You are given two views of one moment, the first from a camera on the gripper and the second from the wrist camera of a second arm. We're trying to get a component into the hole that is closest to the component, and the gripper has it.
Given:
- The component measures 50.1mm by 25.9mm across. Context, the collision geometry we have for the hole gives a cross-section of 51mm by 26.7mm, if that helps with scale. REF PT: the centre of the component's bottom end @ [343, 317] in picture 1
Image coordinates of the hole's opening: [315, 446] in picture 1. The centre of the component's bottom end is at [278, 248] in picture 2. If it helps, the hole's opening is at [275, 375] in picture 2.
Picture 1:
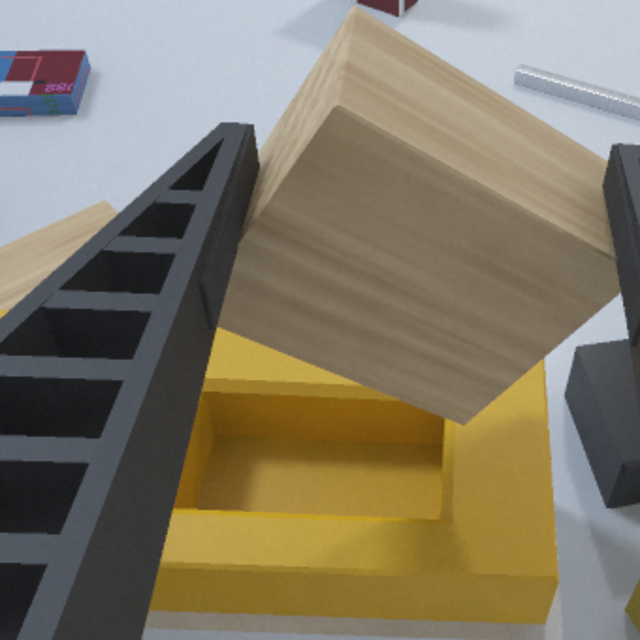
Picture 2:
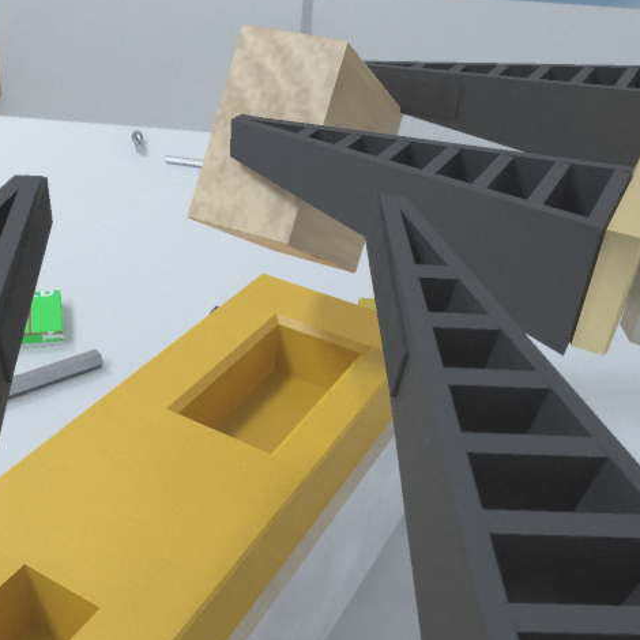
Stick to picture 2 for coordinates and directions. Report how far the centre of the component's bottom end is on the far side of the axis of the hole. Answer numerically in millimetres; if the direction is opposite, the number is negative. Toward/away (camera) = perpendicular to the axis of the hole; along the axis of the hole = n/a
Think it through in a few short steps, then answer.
Picture 2: bottom at [278, 248], hole at [275, 375]
Picture 1: bottom at [343, 317], hole at [315, 446]
Let g be the gap along the axis, d the offset away from picture 2's camera, and s the offset to the right in picture 2
s ≈ -1.8 mm
In picture 2 it looks 31.7 mm out along the axis: 0.81 g + 0.58 d = 31.7
In picture 1 it looks 7.4 mm across the axis (right is positive): 0.97 d + 0.23 s = 7.4
Solving: g = 33.4 mm, d = 8.1 mm
Final answer: 8.1
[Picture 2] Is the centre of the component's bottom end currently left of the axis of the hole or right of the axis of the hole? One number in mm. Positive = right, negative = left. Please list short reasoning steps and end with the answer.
Bottom at [278, 248], hole at [275, 375]
Gap along the axis ≈ 33.2 mm
Pushed straight in, it lands at [270, 357]
Its miss has a component of 6.9 px left
Scale that way ≈ 3.75 px/mm
Offset = 6.9 / 3.75 = 1.8 mm
Final answer: -1.8
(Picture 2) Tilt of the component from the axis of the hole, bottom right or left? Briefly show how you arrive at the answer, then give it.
Bottom at [278, 248]
30 mm back along its center line: [312, 131]
If it were straight, that would be at [287, 132]
The difference has a component of 26.3 px right
At about 4.19 px/mm, that's 26.3 / 4.19 = 6.3 mm
Its upper end leans asin(6.3 / 30) = 12° that way, so its bottom points left
Final answer: left
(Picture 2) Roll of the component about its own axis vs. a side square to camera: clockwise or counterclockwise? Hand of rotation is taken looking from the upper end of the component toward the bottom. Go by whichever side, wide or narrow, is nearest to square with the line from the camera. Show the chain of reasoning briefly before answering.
Across its bottom, its midline runs from [235, 236] to [323, 260]
Square to the camera, that would run from [230, 234] to [326, 262]
So it's rolled about 24° clockwise
Final answer: clockwise
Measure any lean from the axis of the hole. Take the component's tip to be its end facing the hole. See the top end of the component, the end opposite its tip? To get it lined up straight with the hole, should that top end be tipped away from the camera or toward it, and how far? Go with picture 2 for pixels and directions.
Toward the camera, 29 degrees.
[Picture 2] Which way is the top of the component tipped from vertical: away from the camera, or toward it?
away
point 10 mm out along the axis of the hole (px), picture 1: [311, 417]
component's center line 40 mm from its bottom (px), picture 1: [477, 165]
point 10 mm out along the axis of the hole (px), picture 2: [278, 343]
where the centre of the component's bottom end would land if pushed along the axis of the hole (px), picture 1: [350, 425]
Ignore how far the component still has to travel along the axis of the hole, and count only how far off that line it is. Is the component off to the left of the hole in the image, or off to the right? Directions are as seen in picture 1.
It's off to the right.
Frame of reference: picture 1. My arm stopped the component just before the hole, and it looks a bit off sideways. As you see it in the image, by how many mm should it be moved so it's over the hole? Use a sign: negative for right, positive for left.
+7.3 mm
